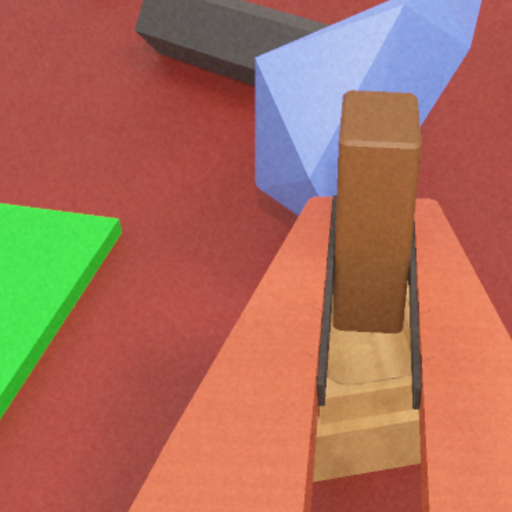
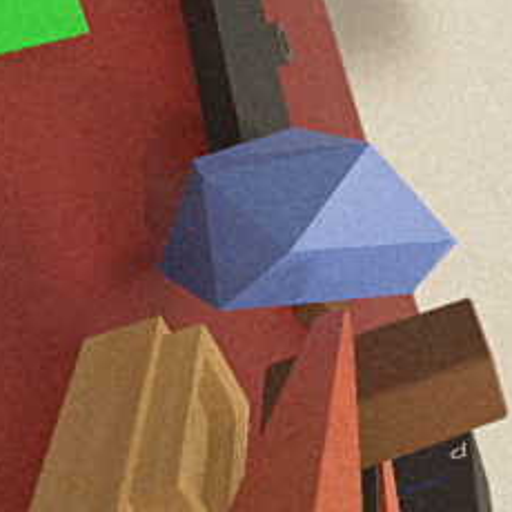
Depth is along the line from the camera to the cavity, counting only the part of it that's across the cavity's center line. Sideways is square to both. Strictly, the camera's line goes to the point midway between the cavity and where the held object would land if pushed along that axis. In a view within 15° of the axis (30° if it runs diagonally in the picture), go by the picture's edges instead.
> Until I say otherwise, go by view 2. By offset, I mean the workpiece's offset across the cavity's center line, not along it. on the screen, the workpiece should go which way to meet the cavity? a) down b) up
b
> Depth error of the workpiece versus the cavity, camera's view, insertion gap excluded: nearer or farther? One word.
nearer
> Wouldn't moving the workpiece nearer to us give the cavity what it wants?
No
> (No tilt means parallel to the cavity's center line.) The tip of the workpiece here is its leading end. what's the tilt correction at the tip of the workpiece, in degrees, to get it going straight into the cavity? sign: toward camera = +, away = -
-5°
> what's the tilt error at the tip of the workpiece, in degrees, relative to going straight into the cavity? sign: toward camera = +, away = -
+5°
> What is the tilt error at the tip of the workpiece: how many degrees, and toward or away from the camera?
5° toward the camera
